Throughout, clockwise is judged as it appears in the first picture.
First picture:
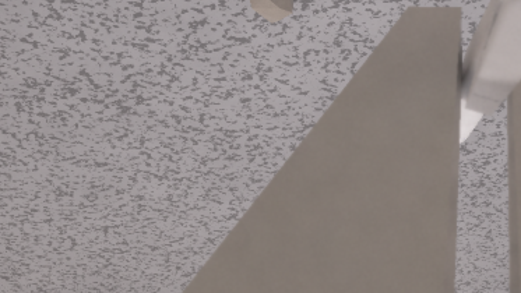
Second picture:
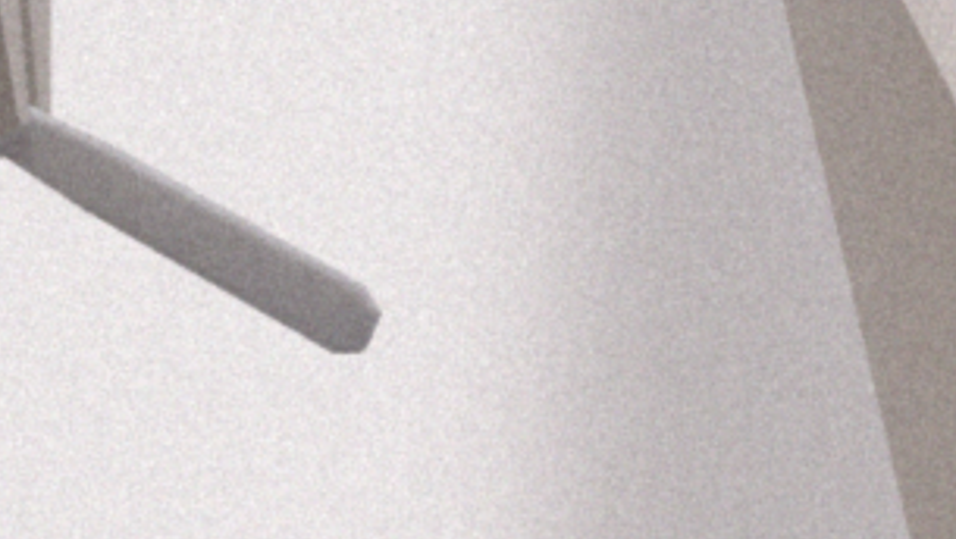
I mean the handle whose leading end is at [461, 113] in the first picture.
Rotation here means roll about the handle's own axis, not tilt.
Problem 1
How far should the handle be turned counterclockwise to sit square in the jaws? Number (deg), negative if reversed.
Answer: 16
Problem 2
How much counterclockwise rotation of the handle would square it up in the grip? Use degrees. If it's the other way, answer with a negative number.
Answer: 16
